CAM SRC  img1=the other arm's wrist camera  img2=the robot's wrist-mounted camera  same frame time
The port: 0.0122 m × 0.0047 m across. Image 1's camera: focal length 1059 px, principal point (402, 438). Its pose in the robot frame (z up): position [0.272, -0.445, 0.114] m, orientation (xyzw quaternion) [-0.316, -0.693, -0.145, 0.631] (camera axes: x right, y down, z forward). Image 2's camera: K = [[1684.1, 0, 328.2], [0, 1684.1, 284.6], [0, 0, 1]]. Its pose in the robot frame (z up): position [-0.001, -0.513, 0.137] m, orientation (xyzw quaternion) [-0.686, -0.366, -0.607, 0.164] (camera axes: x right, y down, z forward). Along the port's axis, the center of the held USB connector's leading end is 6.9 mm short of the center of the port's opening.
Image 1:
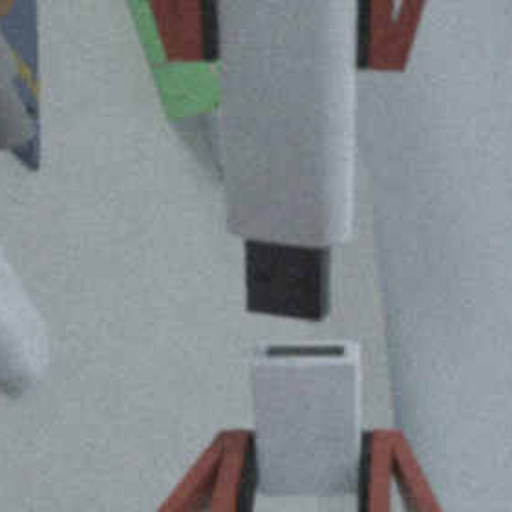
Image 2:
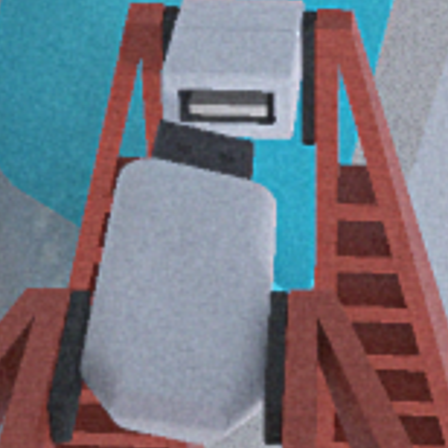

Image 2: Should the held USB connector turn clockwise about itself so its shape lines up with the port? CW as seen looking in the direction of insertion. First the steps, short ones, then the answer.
Across its tip, its midline runs from (155, 133) to (251, 155)
Matched to the port, that would run from (154, 144) to (252, 145)
So it's rolled about 15° clockwise
Answer: no
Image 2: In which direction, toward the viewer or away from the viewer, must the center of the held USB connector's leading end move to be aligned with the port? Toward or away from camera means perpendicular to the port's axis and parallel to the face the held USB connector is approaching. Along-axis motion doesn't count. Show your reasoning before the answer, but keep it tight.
Image 2: tip at (203, 144), port at (226, 106)
Image 1: tip at (288, 312), port at (305, 351)
Let g be the gap along the axis, d the offset away from image 2's camera, and s the offset to the right in image 2
s ≈ -1.8 mm
In image 2 it looks 5.2 mm out along the axis: 0.47 g + 0.88 d + 0.01 s = 5.2
In image 1 it looks 5.9 mm out along the axis: 0.93 g - 0.35 d - 0.11 s = 5.9
Solving: g = 7.0 mm, d = 2.2 mm
Answer: toward
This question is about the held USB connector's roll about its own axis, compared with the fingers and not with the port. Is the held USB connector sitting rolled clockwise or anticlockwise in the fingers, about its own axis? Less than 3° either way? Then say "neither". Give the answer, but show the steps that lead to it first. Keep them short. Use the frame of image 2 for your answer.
Across its tip, its midline runs from (155, 133) to (251, 155)
Square in the fingers, that would run from (154, 144) to (252, 145)
So it's rolled about 15° clockwise
Answer: clockwise
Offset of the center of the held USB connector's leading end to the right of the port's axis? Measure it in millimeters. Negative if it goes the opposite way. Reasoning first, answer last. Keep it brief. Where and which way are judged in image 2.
Tip at (203, 144), port at (226, 106)
Gap along the axis ≈ 6.9 mm
Pushed straight in, it lands at (209, 118)
Its miss has a component of 14.4 px to the left
Scale that way ≈ 7.97 px/mm
Offset = 14.4 / 7.97 = 1.8 mm
Answer: -1.8
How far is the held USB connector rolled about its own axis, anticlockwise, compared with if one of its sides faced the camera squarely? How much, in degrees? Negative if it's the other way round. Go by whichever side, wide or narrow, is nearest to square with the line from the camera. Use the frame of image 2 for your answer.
-7
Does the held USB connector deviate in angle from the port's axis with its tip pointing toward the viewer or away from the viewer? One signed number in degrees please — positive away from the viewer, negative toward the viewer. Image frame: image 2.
-1
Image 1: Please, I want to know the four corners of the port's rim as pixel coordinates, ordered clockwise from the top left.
(268, 345), (345, 345), (344, 356), (264, 356)
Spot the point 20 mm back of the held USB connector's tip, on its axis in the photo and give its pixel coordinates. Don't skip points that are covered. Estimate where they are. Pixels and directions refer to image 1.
(287, 181)
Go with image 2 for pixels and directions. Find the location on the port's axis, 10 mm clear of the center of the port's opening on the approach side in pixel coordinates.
(218, 145)
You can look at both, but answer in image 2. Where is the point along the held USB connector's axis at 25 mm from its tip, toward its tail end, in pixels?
(189, 258)
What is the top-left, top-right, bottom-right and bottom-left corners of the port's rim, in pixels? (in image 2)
(177, 88), (275, 91), (275, 124), (179, 122)
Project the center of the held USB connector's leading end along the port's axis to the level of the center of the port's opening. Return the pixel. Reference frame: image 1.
(290, 355)
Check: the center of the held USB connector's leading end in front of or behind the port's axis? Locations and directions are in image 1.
in front
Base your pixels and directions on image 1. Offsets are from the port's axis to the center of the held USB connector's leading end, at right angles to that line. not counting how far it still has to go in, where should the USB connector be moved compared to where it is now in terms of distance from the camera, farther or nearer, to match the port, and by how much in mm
farther, 1.5 mm
